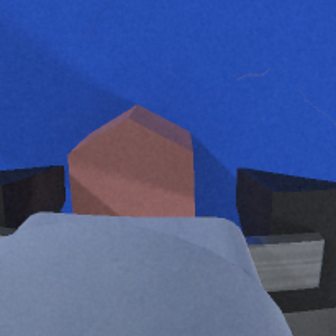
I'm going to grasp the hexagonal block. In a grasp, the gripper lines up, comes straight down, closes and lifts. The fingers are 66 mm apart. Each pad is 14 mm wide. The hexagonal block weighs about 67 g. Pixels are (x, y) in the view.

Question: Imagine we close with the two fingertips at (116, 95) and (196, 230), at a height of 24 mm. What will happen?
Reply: It's held firmly, and lifts cleanly.
